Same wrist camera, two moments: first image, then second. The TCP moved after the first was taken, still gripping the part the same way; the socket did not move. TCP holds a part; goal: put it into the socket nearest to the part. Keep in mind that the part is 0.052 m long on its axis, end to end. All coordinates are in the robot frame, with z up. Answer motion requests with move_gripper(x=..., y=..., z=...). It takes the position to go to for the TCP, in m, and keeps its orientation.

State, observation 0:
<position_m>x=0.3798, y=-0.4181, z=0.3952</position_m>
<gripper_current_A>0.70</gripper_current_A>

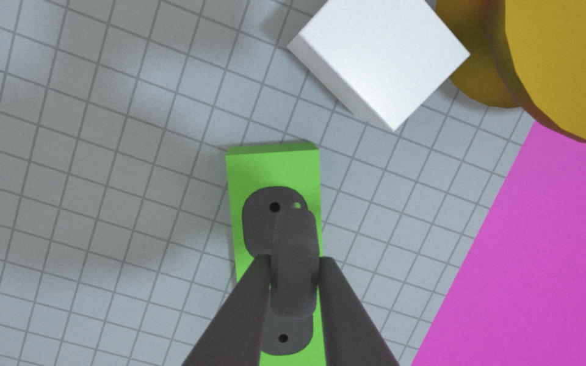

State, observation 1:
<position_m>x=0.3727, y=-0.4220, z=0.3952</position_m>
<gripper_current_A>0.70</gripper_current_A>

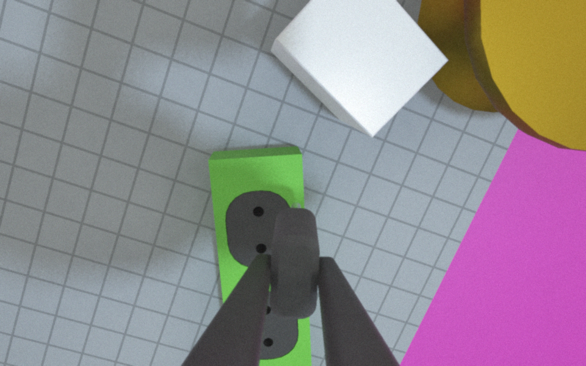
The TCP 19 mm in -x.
move_gripper(x=0.3537, y=-0.4220, z=0.3952)
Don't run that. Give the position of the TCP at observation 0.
x=0.3798, y=-0.4181, z=0.3952
